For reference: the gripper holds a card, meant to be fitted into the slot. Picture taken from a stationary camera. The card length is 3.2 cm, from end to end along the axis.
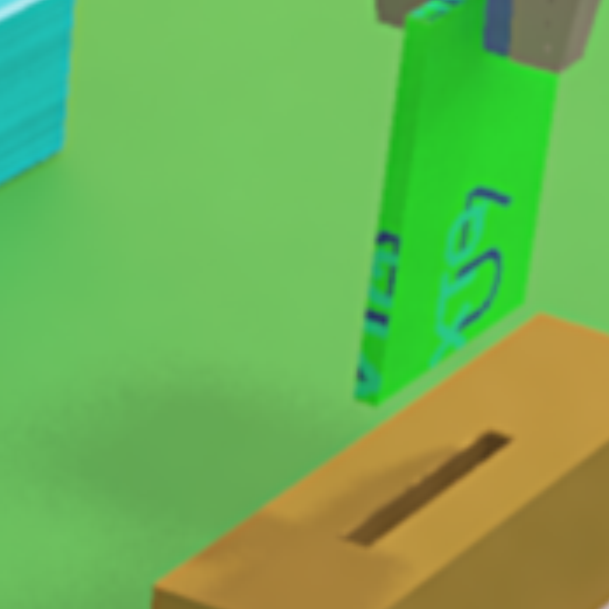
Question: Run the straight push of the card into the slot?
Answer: Not yet. Move the card 1.0 mm farther from the camera. Then slide it straight in.
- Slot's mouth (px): [429, 486]
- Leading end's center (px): [440, 352]
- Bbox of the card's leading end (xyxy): [352, 297, 524, 409]
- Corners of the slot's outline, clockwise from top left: [339, 537], [488, 429], [514, 437], [366, 546]
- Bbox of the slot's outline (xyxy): [339, 429, 514, 546]
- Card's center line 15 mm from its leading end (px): [466, 177]
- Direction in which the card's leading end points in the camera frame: [-0.11, 0.91, 0.41]
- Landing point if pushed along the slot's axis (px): [425, 491]
